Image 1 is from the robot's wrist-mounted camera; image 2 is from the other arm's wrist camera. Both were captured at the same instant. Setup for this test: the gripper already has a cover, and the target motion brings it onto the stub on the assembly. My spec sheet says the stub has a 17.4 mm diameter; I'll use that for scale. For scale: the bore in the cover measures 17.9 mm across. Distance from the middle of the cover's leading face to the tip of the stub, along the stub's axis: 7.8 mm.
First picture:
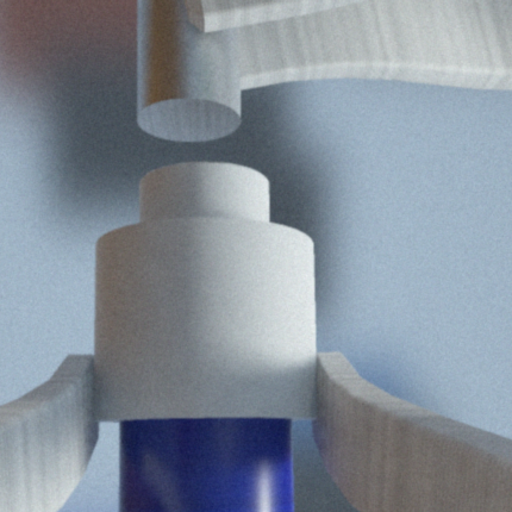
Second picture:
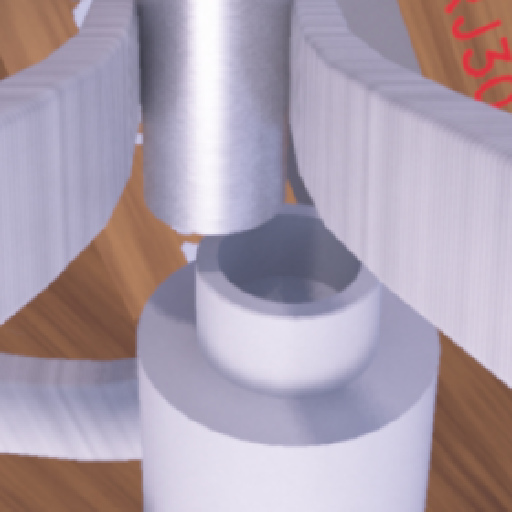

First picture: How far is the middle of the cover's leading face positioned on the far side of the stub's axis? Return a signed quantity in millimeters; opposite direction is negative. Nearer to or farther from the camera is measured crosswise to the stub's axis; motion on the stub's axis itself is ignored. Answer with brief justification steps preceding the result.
The first picture: leading end at (204, 184), stub at (189, 121)
The second picture: leading end at (289, 255), stub at (215, 191)
Let g be the gap along the axis, d the offset away from the first picture's camera, and s the offset to the right in the first picture
s ≈ 2.6 mm
In the first picture it looks 10.8 mm out along the axis: 0.92 g + 0.4 d = 10.8
In the second picture it looks 9.1 mm across the axis (right is positive): 1.0 d + 0.01 s = 9.1
Solving: g = 7.8 mm, d = 9.1 mm
Final answer: 9.1

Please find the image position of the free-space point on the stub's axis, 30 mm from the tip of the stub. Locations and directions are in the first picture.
(189, 296)

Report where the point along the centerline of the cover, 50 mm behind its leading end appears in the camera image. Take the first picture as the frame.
(206, 466)

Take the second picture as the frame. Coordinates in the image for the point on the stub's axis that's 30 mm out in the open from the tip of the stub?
(215, 381)

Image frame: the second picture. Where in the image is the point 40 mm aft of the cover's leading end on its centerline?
(282, 494)

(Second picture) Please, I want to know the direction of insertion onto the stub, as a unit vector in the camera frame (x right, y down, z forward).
[0.00, -0.91, -0.41]

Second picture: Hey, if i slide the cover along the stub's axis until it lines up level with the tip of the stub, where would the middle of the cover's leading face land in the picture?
(290, 202)

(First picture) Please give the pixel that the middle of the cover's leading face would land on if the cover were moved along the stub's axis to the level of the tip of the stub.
(203, 142)
